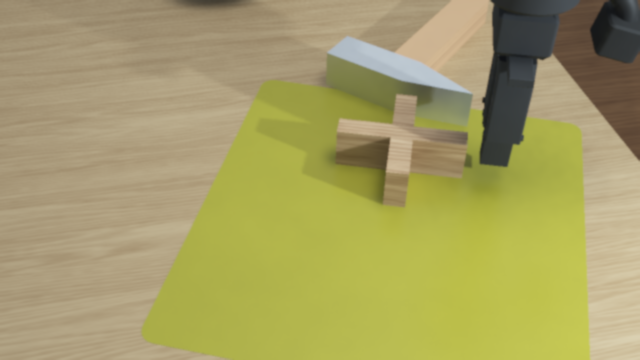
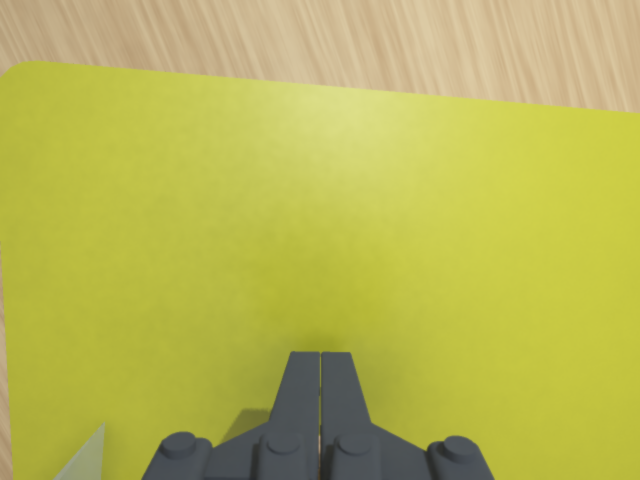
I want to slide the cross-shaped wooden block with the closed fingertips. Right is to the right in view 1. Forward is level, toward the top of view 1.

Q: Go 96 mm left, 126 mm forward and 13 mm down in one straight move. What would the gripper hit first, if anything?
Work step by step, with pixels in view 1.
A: Path of the gripper's tip: (493, 159) to (355, 74)
Height above the table: 15 mm to 2 mm
After 16 mm, a finger hits the cross-shaped wooden block at (463, 150).
Answer: The cross-shaped wooden block
